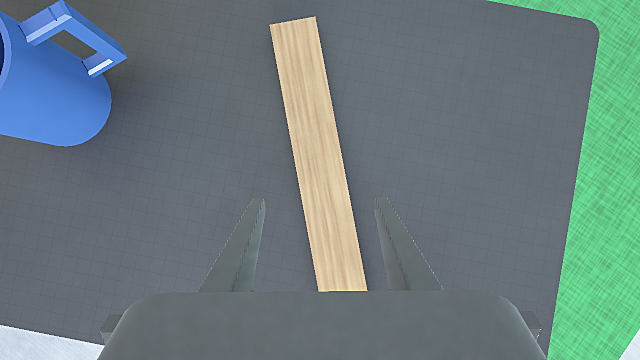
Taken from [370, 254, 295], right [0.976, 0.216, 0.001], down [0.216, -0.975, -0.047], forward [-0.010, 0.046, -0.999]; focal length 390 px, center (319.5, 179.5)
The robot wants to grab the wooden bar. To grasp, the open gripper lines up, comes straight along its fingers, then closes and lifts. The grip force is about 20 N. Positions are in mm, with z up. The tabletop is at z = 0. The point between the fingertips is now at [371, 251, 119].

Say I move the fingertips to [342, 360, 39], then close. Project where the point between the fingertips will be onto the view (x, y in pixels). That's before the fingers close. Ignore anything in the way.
[313, 34]

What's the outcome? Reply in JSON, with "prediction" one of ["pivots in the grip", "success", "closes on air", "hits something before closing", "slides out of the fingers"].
{"prediction": "closes on air"}

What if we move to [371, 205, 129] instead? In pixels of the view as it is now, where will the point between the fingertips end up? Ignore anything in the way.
[296, 311]

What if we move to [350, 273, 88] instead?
[290, 153]

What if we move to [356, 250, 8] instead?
[299, 198]

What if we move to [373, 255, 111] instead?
[326, 196]

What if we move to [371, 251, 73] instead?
[319, 202]

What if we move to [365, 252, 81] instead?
[309, 198]

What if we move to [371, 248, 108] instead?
[318, 210]

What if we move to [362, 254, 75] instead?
[304, 194]
